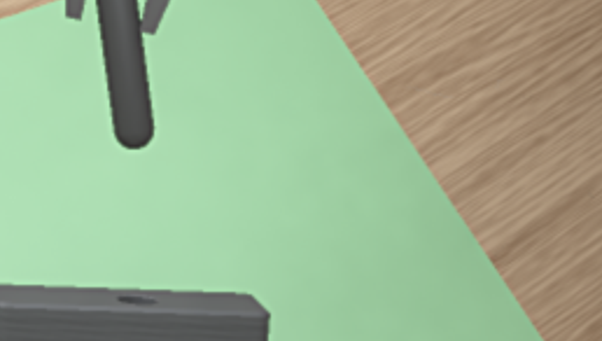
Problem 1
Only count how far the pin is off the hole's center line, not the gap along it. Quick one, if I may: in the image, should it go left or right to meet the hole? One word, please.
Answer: right

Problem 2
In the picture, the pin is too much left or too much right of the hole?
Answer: Too much left

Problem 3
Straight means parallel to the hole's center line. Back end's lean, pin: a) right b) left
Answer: b
